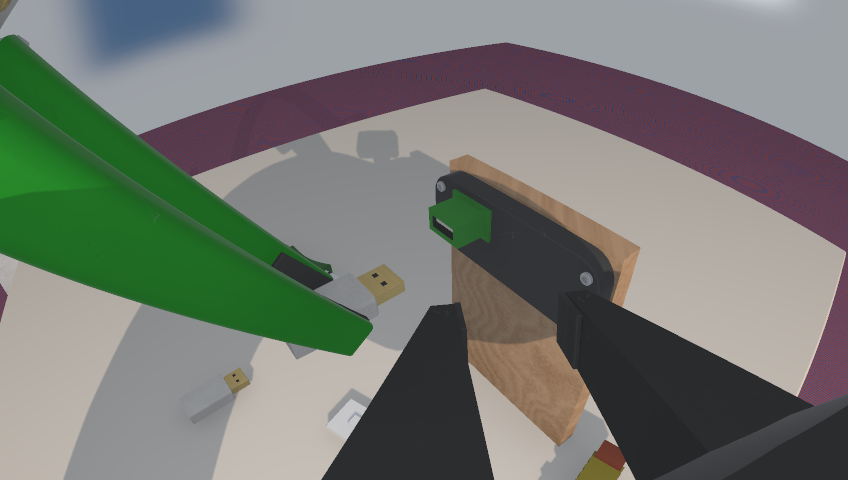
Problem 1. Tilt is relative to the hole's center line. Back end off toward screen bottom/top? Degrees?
Toward screen bottom, 2°
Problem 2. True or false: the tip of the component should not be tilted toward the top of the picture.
True
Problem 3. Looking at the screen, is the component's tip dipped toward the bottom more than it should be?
No
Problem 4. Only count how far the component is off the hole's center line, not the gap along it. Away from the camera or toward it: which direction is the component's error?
Toward the camera.
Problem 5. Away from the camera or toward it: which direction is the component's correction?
Away from the camera.
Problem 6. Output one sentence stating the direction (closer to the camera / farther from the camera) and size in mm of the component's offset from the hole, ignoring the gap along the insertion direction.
The component is 2.9 mm closer to the camera.
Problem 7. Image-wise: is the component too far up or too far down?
Too far down
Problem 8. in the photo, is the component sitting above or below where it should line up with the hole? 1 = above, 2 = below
2
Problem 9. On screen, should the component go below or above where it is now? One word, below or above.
above
